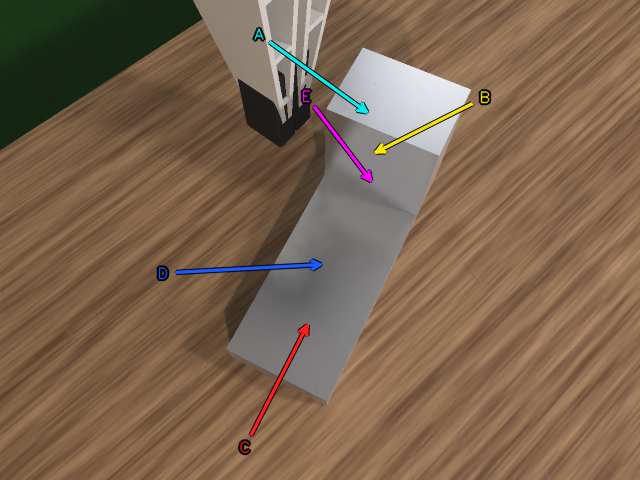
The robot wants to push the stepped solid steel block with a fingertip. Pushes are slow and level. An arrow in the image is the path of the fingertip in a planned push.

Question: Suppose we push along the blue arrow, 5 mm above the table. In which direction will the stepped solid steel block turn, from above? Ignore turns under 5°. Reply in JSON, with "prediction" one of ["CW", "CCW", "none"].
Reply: {"prediction": "CCW"}
